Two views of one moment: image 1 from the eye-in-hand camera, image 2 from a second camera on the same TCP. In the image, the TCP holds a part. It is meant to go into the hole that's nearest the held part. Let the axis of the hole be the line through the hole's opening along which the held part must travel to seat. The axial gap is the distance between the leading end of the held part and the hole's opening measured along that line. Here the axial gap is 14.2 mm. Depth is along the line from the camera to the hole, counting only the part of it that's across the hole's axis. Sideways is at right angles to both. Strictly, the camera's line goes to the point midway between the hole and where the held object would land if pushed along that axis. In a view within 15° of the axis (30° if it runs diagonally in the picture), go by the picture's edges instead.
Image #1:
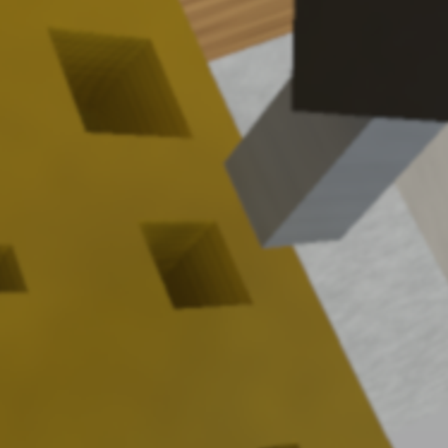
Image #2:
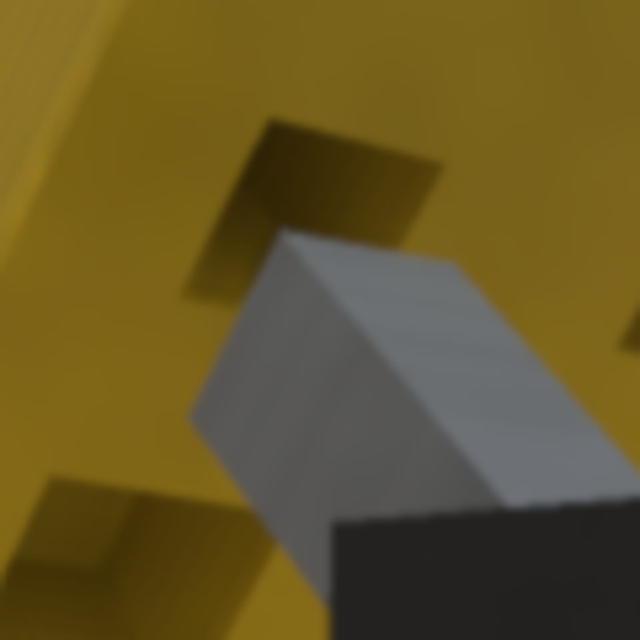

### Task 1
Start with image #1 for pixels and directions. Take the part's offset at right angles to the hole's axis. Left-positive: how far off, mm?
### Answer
-2.8 mm
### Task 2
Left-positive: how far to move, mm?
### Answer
2.8 mm
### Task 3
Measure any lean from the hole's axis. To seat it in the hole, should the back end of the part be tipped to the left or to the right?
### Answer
right
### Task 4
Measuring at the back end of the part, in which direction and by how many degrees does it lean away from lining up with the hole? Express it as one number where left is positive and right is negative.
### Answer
+3°
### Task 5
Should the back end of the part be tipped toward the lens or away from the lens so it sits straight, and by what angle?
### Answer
Away from the lens, 5°
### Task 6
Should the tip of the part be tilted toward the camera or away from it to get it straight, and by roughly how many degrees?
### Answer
Toward the camera, 5°
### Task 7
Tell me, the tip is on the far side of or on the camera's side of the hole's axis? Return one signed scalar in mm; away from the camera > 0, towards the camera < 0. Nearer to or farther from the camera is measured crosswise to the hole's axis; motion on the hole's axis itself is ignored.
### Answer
+4.8
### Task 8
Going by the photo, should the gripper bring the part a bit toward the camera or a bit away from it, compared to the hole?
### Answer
A bit toward the camera, 4.8 mm.
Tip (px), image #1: (282, 202)
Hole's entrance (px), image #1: (195, 263)
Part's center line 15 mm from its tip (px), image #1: (339, 134)
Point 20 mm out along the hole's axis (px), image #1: (276, 177)
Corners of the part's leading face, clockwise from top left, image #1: (223, 163), (300, 160), (340, 240), (261, 248)
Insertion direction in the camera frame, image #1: [-0.62, 0.65, 0.45]
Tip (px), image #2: (321, 339)
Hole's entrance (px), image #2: (312, 230)
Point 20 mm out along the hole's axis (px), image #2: (435, 406)
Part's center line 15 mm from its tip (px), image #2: (441, 488)
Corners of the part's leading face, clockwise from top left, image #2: (281, 231), (453, 263), (358, 438), (186, 417)
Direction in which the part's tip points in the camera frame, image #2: [-0.52, -0.65, 0.55]
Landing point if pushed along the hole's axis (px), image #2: (239, 216)
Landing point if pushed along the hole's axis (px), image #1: (225, 260)
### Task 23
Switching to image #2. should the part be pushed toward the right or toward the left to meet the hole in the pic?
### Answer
toward the right
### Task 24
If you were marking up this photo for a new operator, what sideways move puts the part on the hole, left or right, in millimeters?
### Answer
Right, 3.4 mm
